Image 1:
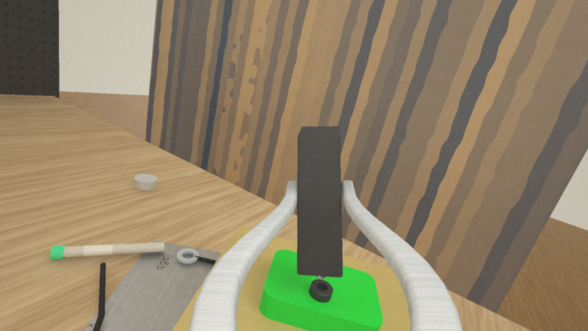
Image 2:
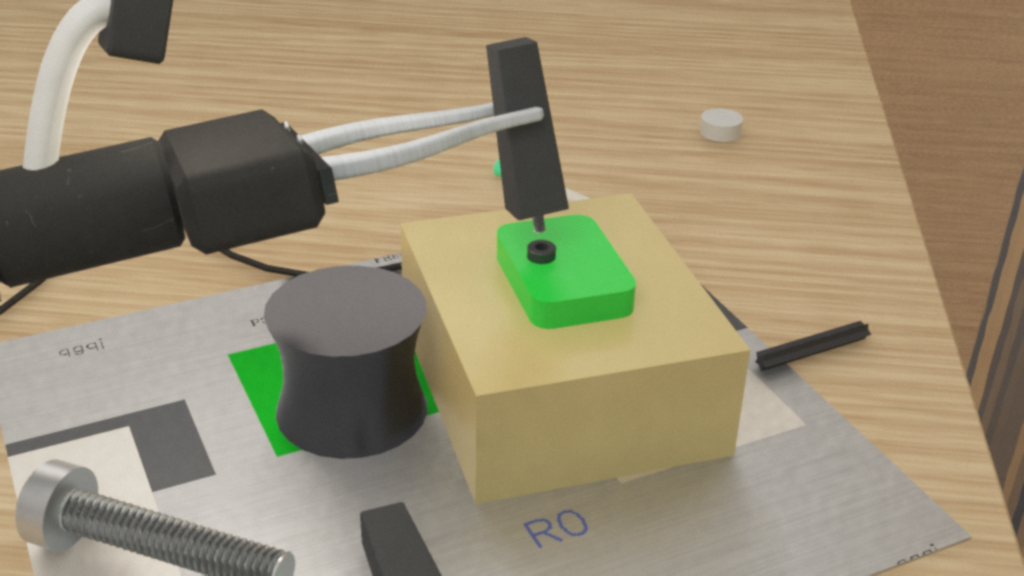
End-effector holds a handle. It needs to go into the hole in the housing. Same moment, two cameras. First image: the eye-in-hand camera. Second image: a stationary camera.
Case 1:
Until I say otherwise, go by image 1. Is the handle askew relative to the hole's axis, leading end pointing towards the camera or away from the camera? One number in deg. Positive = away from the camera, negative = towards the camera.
8
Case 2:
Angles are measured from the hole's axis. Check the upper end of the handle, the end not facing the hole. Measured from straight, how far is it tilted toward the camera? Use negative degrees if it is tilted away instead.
8°
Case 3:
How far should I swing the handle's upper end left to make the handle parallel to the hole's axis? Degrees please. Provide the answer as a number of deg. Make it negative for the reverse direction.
-14
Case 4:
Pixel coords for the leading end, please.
[321, 276]
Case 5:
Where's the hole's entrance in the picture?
[322, 286]
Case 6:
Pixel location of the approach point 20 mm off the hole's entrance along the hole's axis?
[330, 260]
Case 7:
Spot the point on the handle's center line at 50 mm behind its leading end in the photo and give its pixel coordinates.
[320, 205]
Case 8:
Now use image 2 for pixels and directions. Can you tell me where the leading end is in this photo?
[540, 231]
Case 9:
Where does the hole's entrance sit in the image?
[541, 246]
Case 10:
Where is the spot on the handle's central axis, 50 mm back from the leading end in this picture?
[524, 131]
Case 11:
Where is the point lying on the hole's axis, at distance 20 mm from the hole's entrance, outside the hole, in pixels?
[543, 211]
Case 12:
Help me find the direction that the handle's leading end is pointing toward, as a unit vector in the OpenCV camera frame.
[0.15, 0.92, 0.35]
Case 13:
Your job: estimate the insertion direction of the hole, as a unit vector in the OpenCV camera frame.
[-0.02, 0.83, 0.55]
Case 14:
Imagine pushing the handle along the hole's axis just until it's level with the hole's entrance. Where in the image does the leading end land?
[539, 243]
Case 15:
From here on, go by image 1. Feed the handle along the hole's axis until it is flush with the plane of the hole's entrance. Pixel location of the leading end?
[318, 285]
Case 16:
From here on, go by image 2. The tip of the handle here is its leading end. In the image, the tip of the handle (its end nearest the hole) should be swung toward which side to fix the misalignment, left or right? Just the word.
left
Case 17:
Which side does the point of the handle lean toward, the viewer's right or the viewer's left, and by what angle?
The viewer's right, 10°
